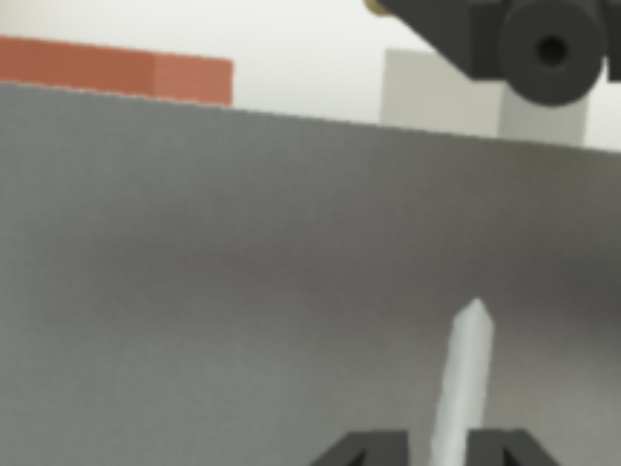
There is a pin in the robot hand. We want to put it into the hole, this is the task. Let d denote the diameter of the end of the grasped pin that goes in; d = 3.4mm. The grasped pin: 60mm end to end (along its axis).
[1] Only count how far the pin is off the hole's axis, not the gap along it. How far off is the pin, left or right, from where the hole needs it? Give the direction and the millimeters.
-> 1 mm left

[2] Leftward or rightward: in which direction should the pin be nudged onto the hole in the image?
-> Rightward

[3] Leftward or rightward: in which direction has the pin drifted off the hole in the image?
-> Leftward

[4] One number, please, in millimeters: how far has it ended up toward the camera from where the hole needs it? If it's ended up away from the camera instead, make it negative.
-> -2 mm

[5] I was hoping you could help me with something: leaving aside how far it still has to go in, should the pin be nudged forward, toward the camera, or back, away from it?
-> forward

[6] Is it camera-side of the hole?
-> No.

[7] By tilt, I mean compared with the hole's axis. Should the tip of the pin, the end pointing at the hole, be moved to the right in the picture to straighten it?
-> Yes

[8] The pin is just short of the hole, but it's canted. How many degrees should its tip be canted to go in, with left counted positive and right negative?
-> -3°
